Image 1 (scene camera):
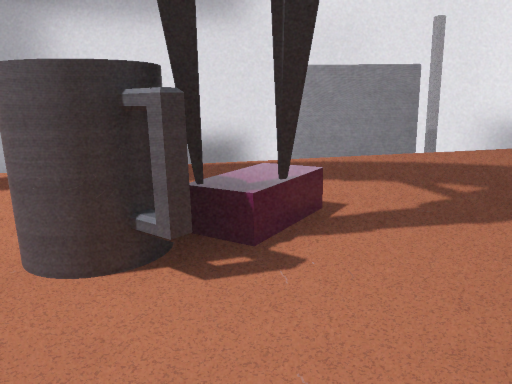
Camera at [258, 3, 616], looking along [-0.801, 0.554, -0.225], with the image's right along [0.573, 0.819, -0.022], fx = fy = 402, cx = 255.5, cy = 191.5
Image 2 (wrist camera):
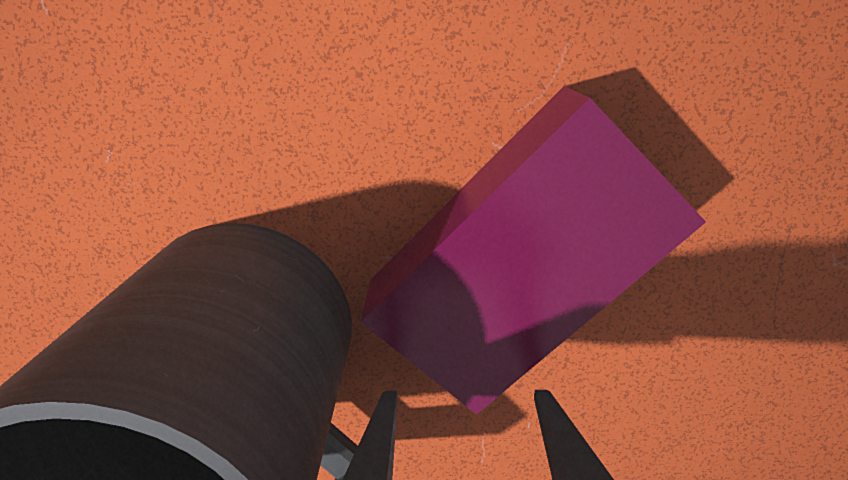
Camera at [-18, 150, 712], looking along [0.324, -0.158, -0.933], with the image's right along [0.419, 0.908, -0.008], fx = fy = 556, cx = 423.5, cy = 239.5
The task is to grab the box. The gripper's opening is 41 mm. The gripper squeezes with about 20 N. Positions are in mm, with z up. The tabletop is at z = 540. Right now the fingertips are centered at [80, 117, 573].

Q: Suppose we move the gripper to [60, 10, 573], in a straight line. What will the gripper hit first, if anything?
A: The mug
